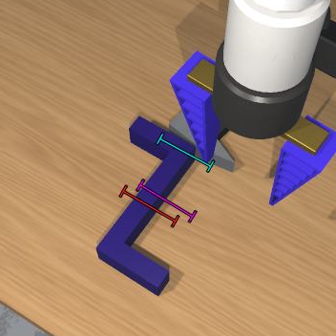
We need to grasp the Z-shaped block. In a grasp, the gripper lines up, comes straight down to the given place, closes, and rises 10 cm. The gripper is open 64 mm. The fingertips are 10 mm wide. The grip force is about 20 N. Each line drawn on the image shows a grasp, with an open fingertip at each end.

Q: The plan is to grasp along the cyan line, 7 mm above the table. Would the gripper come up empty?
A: Yes.
